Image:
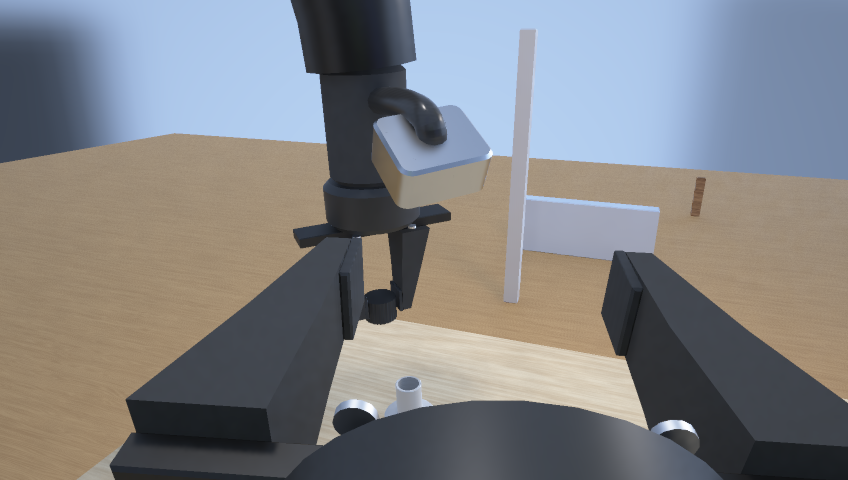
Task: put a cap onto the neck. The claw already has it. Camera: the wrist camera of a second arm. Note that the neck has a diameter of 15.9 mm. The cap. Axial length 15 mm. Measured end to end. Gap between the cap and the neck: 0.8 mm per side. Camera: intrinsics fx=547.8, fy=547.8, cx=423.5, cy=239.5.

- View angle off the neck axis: 52.7°
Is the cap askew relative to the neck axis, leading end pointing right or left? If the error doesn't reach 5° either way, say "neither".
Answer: neither
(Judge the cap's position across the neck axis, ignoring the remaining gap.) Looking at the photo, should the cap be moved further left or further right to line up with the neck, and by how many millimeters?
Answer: Further right, 14.4 mm
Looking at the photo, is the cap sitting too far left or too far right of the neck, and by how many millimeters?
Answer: Too far left, 14.4 mm
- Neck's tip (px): [408, 383]
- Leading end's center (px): [381, 316]
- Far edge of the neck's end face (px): [407, 375]
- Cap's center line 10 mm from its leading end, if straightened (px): [380, 302]
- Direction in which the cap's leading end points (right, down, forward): [0.03, 0.92, 0.39]
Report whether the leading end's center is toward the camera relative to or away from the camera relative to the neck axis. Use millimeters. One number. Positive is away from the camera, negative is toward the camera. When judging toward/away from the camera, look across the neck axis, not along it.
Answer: 38.5
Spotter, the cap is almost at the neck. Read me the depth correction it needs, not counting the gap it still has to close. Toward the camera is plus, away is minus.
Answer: +38.5 mm
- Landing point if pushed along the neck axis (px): [383, 349]
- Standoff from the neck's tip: 26.1 mm
